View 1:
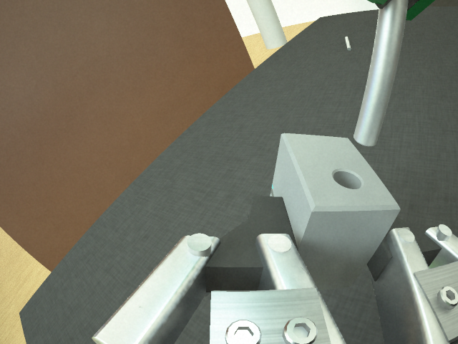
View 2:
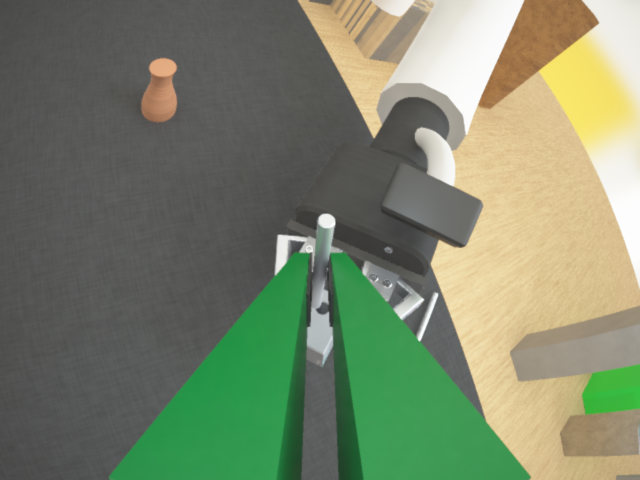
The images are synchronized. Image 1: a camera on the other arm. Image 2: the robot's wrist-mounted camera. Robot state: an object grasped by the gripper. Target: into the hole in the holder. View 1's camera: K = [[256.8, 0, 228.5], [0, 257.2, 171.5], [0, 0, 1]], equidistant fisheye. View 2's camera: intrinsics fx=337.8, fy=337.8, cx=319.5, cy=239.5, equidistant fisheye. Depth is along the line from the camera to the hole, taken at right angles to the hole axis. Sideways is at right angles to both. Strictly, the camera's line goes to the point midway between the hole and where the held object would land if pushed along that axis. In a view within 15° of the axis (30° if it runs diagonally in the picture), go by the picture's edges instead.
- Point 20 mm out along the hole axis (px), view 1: x=375, y=90
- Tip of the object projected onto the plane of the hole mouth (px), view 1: x=353, y=172
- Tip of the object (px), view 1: x=364, y=141
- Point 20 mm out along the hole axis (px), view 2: x=323, y=291
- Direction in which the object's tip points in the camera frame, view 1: [-0.02, 0.81, 0.59]
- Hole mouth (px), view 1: x=348, y=178
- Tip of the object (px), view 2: x=315, y=303
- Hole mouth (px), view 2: x=322, y=307

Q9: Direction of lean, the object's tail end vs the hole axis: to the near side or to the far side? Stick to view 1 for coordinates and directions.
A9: Near side

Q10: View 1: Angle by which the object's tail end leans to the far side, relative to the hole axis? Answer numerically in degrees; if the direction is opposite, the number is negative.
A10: -2
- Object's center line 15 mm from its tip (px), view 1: x=381, y=74
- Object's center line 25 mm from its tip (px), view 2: x=318, y=280
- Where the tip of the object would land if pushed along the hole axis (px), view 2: x=315, y=309

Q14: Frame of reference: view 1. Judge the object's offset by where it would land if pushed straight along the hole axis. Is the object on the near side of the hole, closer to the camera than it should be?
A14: No

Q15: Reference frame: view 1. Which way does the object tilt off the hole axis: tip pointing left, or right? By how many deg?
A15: Right, 1 degree

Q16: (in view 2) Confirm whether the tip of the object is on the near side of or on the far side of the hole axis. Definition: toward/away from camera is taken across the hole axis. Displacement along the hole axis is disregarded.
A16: Near side
